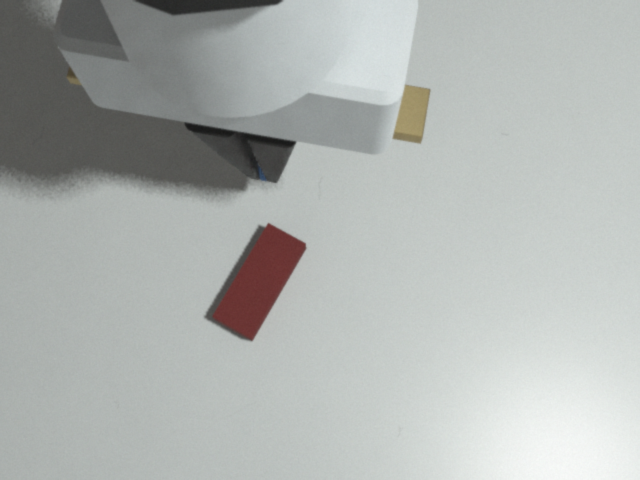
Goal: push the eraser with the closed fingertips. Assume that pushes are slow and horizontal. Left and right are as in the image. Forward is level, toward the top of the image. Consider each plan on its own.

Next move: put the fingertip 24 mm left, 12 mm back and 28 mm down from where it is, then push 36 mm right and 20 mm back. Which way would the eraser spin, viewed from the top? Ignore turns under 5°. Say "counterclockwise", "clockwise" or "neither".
clockwise

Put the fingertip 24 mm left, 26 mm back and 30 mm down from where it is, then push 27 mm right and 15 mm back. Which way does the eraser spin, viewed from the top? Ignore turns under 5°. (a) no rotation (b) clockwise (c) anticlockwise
b

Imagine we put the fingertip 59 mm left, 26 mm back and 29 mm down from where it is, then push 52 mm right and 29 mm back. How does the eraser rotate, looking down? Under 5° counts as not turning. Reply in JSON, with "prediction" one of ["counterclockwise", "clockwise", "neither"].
{"prediction": "counterclockwise"}

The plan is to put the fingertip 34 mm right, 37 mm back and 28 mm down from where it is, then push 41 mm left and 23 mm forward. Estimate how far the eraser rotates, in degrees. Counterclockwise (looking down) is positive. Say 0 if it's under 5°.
51

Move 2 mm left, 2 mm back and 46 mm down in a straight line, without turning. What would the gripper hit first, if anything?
The table

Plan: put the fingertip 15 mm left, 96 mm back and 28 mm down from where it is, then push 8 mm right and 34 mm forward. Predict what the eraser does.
It slides along with almost no turn.
